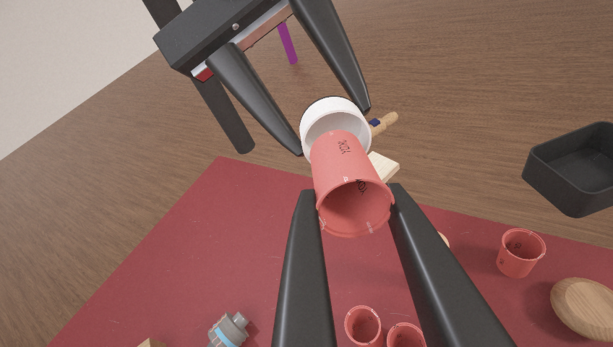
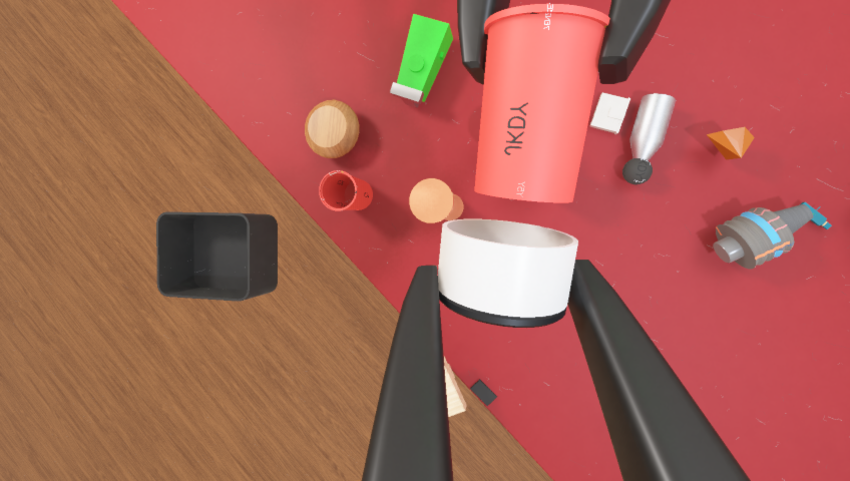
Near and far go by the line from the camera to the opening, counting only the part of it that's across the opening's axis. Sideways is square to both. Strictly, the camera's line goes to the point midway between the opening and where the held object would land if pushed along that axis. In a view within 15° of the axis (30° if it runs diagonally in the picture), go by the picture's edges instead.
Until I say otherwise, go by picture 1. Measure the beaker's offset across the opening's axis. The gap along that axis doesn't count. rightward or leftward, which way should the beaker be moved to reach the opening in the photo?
rightward
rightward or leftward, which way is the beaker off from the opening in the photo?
leftward
